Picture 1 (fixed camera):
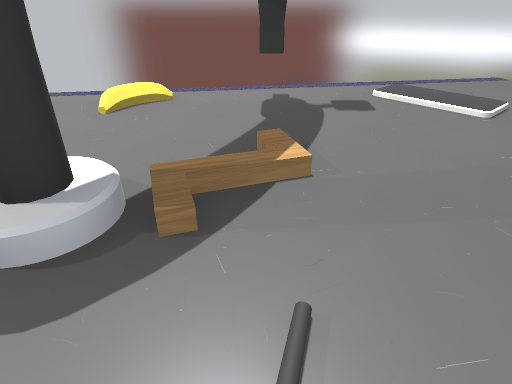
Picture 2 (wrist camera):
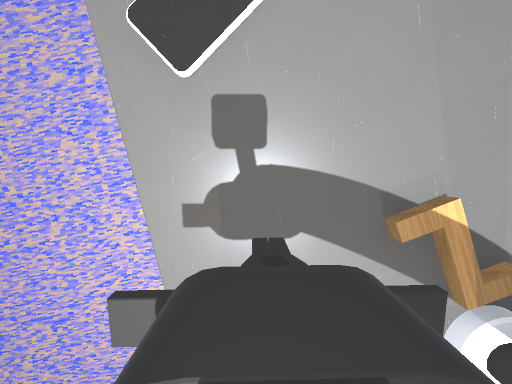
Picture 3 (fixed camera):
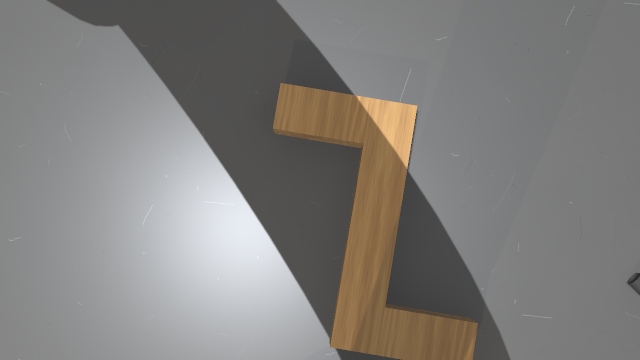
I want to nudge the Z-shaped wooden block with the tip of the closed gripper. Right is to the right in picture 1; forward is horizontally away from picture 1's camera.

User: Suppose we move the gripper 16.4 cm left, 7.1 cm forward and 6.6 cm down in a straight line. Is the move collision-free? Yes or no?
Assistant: No
